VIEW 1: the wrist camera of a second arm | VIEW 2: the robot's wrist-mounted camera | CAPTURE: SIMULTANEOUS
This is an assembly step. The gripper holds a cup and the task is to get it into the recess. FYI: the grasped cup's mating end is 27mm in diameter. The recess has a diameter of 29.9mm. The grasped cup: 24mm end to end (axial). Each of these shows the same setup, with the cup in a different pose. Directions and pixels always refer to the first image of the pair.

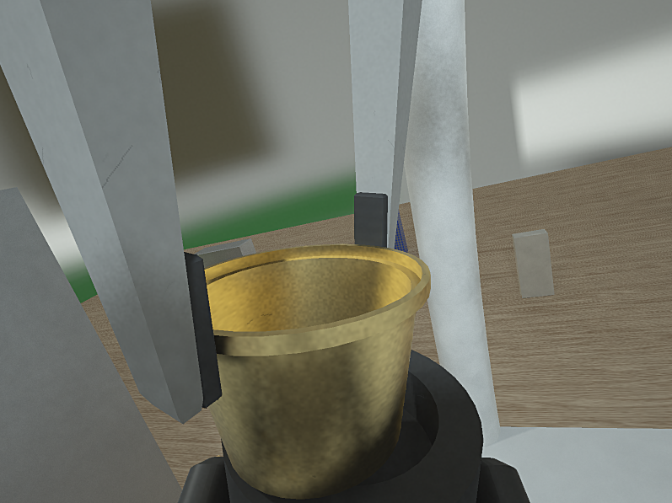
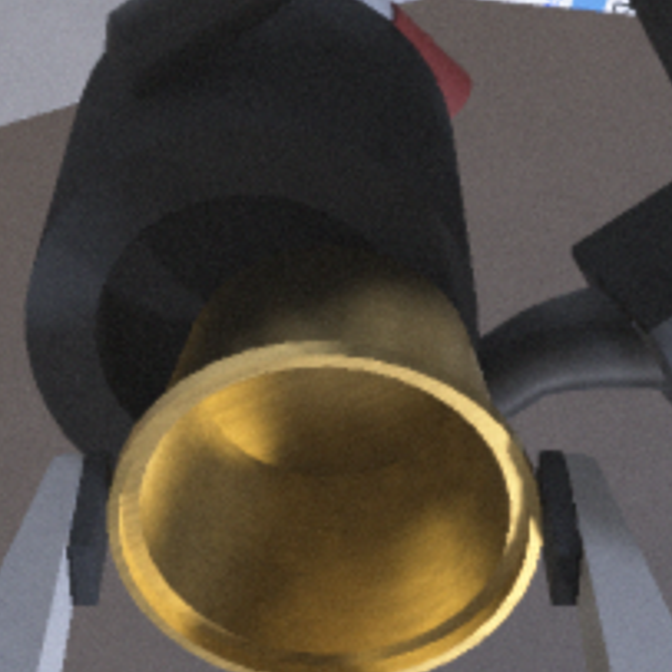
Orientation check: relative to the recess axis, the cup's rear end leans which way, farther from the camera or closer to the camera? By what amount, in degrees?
4° farther
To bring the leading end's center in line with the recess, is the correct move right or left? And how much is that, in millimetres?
6.0 mm right

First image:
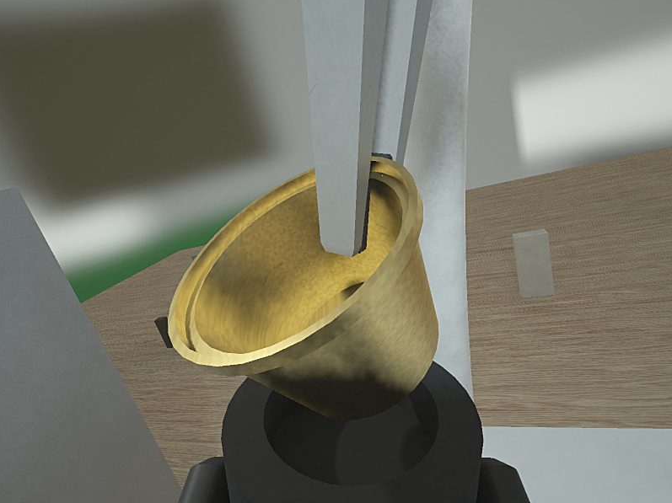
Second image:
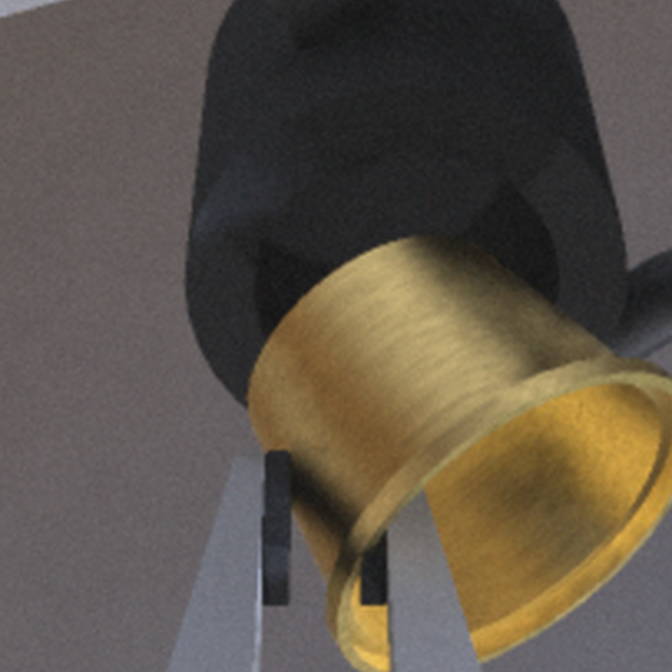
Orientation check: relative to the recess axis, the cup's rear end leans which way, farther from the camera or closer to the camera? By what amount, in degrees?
22° closer
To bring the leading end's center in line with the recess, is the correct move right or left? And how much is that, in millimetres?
1.9 mm left
